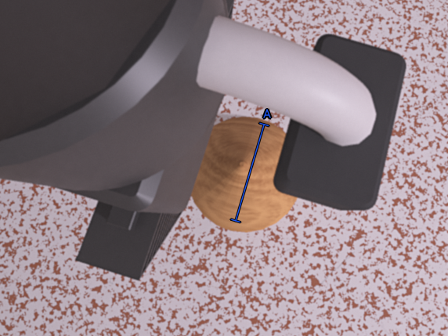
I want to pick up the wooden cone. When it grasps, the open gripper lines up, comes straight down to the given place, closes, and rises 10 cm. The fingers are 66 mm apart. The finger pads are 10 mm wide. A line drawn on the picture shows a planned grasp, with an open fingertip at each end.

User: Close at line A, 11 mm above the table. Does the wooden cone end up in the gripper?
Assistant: No.
